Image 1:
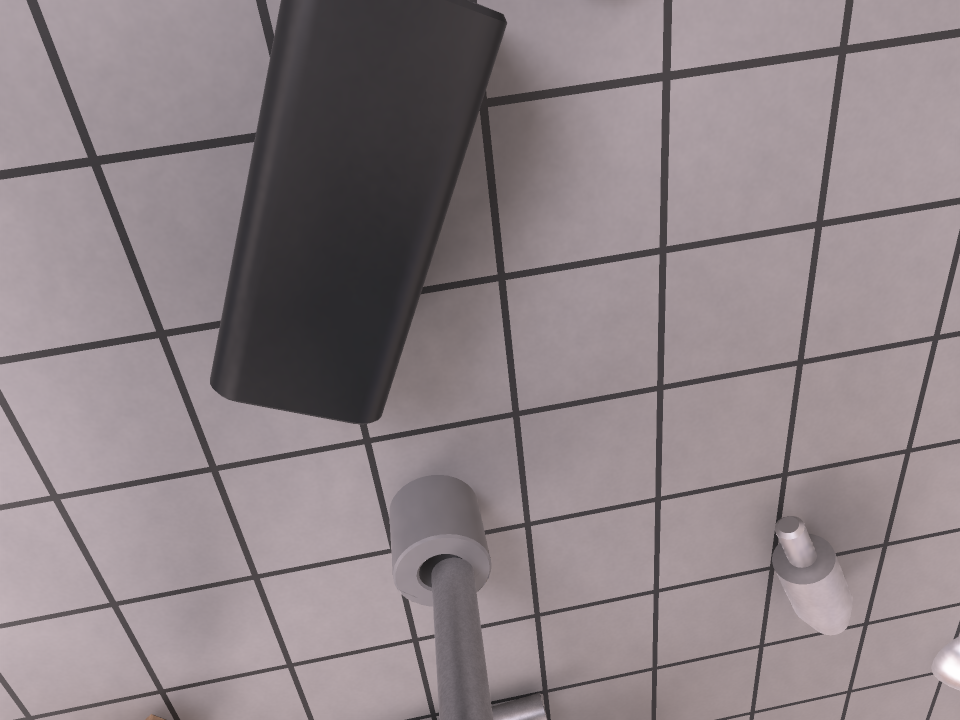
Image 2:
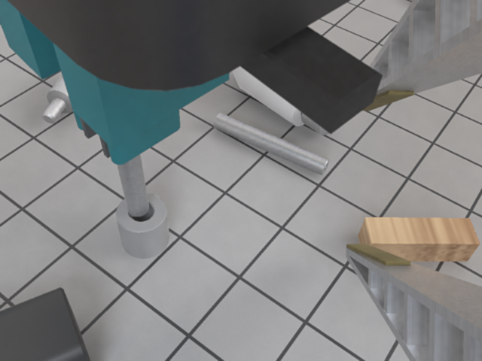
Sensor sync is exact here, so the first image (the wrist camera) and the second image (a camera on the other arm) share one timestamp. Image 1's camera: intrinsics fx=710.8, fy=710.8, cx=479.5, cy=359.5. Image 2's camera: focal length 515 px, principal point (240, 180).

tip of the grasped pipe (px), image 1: (452, 574)
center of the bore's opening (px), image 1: (442, 573)
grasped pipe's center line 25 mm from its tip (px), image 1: (465, 708)
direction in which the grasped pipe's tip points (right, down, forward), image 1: [-0.10, -0.44, 0.89]
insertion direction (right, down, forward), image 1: [-0.15, -0.49, 0.86]
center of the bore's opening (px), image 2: (141, 211)
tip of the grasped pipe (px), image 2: (138, 207)
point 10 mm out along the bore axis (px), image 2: (138, 191)
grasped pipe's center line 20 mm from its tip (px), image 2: (130, 169)
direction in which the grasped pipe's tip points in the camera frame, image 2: [-0.05, 0.60, 0.80]
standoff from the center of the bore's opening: 0.4 mm
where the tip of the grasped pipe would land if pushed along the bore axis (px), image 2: (138, 208)
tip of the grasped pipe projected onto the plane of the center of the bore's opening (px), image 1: (452, 572)
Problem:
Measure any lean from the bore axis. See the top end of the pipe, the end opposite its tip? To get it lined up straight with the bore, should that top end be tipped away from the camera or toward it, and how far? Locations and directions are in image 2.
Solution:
Away from the camera, 4 degrees.
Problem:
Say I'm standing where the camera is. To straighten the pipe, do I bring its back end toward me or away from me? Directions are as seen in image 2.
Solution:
Away
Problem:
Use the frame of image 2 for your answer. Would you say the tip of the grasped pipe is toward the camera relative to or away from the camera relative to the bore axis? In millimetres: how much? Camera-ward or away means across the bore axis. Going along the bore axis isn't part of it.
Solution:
away, 1.3 mm
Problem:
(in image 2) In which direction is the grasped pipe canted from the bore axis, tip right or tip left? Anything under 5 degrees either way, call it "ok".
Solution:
ok
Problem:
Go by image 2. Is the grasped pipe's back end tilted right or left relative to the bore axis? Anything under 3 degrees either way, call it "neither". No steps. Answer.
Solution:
neither
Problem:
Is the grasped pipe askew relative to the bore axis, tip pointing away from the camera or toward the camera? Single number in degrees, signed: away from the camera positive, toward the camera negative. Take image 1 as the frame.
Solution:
4
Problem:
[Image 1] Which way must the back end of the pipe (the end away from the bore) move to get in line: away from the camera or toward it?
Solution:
Away from the camera
